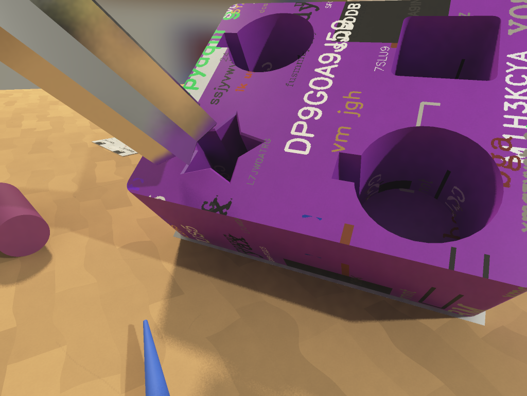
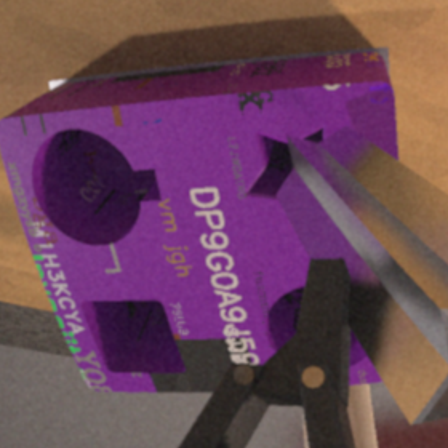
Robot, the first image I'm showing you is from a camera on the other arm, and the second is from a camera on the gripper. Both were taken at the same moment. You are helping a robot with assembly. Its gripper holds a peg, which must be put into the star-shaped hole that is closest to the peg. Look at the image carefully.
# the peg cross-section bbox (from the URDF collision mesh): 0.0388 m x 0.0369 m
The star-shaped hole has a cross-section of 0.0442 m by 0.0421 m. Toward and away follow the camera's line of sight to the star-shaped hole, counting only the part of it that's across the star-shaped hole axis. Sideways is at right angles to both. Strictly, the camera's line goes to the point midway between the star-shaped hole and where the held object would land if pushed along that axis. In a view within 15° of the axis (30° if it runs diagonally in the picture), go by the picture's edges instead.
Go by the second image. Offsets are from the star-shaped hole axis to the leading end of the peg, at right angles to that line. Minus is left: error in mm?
10.1 mm
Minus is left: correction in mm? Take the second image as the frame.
-10.1 mm
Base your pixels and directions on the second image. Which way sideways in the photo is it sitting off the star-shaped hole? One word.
right
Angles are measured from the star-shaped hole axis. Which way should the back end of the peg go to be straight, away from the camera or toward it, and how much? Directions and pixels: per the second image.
Away from the camera, 10 degrees.
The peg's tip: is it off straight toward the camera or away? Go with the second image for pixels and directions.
Away, by 10°.
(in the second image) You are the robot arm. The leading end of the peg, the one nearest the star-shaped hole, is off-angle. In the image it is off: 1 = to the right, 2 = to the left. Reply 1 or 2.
2
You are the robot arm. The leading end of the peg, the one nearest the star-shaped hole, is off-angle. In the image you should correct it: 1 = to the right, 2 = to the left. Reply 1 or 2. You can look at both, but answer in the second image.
1
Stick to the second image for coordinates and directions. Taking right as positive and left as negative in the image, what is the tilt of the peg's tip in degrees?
-14°
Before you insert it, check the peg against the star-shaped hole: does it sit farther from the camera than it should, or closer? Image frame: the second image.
Closer
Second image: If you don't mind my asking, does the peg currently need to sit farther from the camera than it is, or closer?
farther
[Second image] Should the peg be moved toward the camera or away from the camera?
away from the camera
